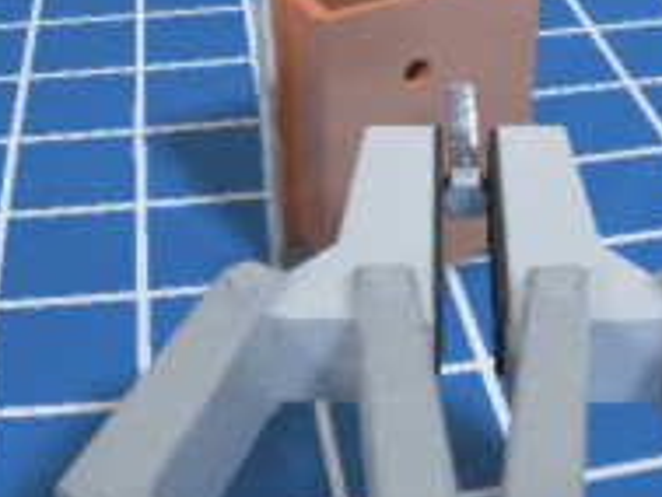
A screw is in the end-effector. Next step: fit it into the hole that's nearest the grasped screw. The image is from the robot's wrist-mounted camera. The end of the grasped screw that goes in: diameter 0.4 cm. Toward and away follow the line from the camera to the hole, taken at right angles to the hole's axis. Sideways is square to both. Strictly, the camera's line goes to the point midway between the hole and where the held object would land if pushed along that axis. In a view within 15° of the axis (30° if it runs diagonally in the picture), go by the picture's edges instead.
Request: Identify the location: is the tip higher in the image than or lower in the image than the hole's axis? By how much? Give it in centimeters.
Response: 0.2 cm higher
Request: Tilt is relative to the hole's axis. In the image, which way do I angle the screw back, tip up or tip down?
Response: Tip down
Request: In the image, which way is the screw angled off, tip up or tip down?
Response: Tip up
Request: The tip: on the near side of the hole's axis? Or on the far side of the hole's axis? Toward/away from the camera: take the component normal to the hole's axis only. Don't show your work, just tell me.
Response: far side
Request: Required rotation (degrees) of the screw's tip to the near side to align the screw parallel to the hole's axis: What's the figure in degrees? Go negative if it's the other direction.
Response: 23
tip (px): (461, 93)
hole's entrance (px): (417, 72)
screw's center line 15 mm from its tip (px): (463, 146)
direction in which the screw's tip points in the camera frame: [0.01, -0.40, 0.91]
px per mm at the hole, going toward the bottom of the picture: 6.4
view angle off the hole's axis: 42°
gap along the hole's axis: 0.9 cm
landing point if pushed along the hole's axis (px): (430, 67)
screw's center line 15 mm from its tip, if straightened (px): (518, 139)
